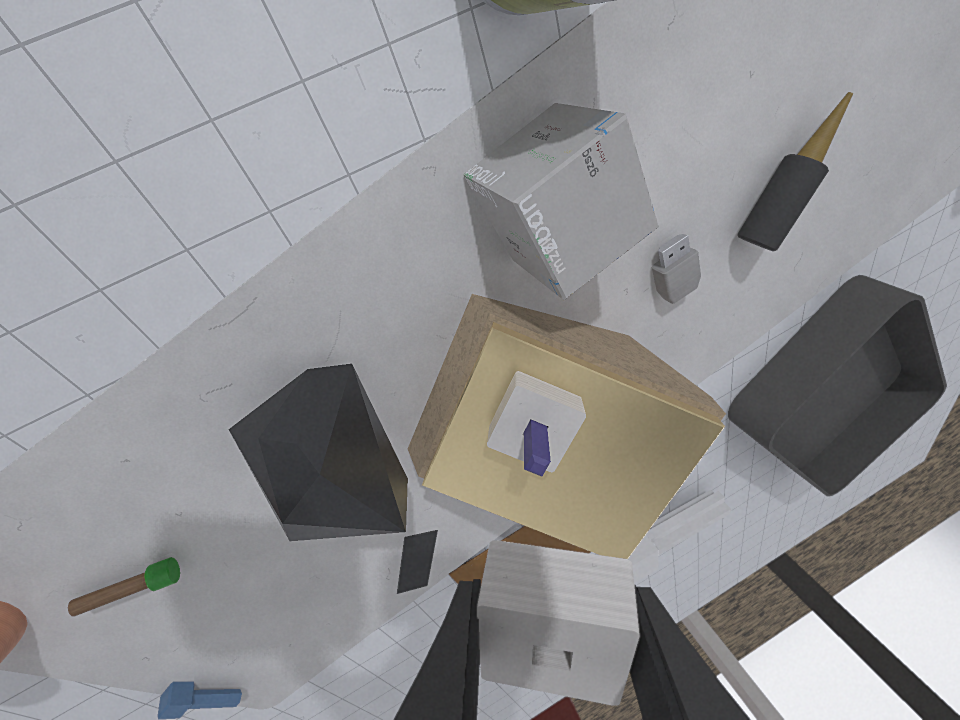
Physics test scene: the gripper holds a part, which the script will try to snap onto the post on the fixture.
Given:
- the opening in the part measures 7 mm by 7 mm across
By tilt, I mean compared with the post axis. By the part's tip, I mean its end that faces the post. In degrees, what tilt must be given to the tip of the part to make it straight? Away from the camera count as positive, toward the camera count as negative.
+10°
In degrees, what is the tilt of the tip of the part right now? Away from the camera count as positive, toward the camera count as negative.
-10°
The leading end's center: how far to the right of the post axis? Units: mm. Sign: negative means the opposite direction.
2.4
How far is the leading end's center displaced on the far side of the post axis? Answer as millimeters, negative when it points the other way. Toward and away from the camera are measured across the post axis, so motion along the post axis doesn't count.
-4.3
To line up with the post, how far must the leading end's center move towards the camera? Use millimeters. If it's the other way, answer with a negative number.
-4.3
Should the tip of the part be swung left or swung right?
It should be swung left.
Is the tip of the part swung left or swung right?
It's swung right.
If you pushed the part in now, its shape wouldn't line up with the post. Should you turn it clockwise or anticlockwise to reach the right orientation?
Turn it clockwise.
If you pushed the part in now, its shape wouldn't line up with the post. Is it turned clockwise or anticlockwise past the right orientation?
It's turned anticlockwise past it.
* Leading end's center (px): (555, 589)
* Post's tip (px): (537, 468)
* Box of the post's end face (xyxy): [529, 461, 545, 474]
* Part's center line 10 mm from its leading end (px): (552, 640)
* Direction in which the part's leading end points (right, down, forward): [0.19, -0.53, 0.83]
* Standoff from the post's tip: 48.3 mm
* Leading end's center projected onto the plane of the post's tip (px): (544, 455)
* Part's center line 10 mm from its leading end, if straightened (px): (559, 634)
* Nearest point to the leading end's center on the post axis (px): (544, 605)
